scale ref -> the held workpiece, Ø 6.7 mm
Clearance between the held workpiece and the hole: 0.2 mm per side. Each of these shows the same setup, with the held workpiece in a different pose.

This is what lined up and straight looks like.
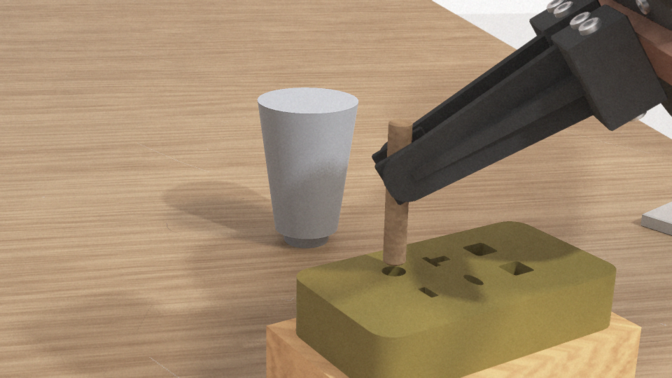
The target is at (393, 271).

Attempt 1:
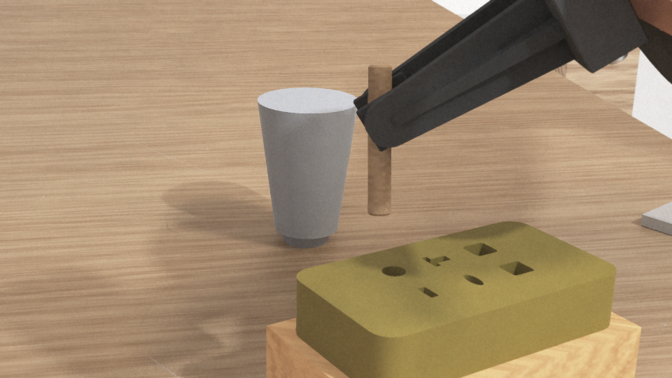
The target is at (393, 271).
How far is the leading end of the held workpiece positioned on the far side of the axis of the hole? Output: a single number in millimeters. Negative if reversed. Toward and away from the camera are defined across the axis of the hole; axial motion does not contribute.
0

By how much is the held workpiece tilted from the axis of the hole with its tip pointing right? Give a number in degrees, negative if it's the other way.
2

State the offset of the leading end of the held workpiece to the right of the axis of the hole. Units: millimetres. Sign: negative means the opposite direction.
-5

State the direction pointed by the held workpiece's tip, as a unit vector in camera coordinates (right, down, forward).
[0.00, 0.99, 0.13]

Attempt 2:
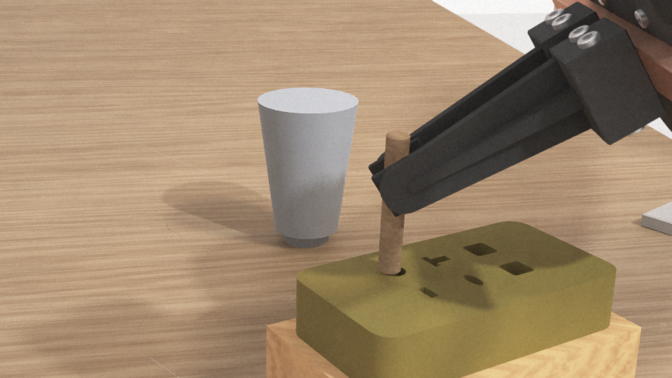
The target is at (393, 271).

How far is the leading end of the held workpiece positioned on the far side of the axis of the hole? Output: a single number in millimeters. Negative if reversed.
0

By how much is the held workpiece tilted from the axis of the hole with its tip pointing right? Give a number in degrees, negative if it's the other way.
-1

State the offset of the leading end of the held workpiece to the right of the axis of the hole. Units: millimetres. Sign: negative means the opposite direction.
-1

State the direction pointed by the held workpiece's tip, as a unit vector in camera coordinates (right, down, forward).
[-0.04, 0.92, 0.40]

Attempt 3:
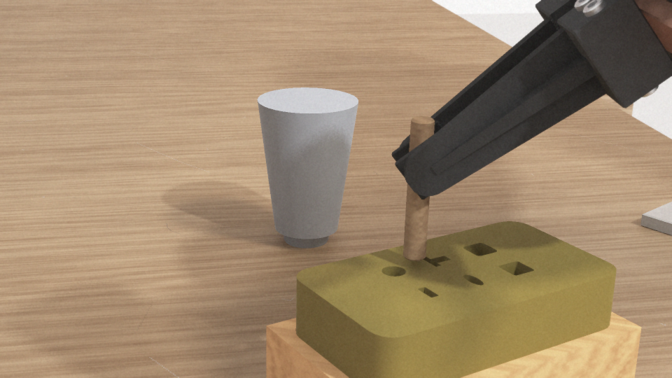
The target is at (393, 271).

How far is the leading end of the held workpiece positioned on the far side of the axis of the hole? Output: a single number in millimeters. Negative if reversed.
5

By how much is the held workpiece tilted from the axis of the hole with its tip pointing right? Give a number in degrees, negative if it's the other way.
-1

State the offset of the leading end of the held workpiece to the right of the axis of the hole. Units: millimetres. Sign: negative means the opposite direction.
6

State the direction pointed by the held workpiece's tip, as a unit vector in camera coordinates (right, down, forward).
[-0.03, 0.94, 0.34]

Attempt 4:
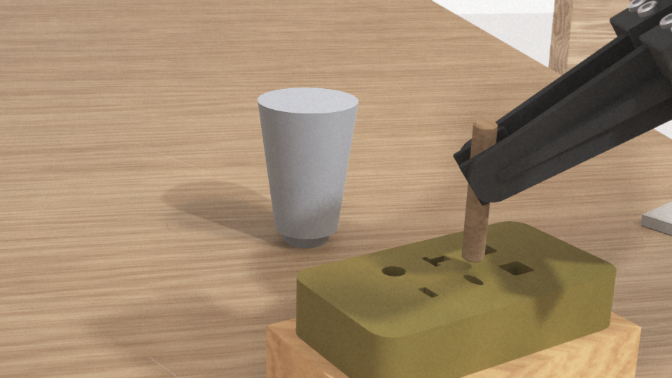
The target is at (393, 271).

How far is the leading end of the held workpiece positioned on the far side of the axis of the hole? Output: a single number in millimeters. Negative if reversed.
5

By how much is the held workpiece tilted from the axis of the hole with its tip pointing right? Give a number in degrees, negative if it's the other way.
-1

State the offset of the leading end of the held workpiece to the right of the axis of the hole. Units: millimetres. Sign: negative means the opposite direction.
23

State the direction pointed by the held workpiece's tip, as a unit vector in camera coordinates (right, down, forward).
[-0.02, 0.90, 0.43]

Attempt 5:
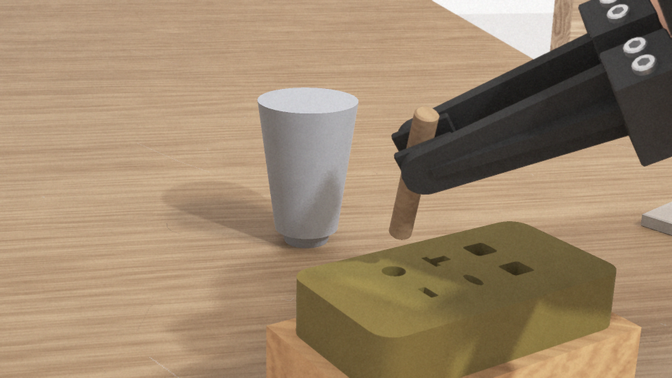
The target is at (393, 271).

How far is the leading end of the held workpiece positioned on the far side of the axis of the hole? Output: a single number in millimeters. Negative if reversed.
1

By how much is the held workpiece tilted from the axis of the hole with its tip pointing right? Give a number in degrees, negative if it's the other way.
-8

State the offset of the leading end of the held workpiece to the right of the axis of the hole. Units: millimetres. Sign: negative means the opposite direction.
1

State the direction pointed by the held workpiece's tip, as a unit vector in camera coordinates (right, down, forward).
[-0.13, 0.78, 0.62]

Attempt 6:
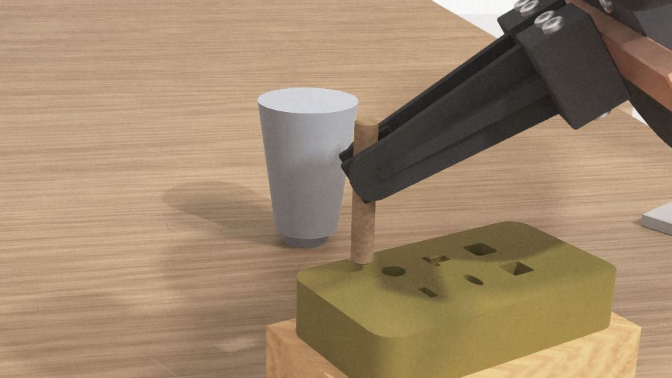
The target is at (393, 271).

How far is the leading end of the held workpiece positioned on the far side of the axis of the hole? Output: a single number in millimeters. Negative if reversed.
-1

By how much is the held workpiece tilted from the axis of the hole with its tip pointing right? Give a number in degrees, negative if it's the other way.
0

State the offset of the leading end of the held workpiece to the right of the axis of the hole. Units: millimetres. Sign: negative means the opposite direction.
-9

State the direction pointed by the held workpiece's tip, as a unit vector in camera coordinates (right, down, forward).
[-0.02, 0.94, 0.34]

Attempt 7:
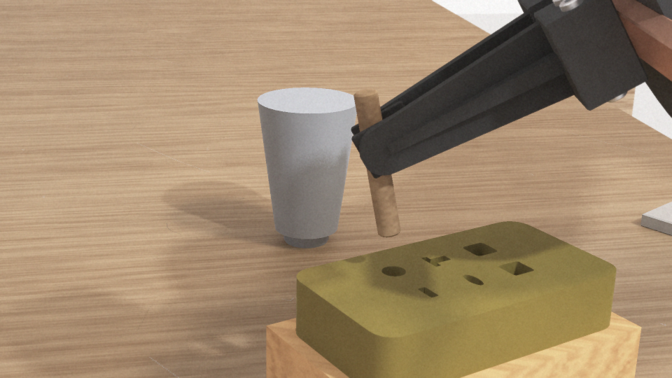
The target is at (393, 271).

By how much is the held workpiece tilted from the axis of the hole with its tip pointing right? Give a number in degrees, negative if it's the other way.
11

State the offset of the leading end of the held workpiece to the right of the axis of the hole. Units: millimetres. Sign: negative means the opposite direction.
-2

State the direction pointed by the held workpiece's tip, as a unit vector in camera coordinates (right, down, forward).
[0.18, 0.93, 0.31]
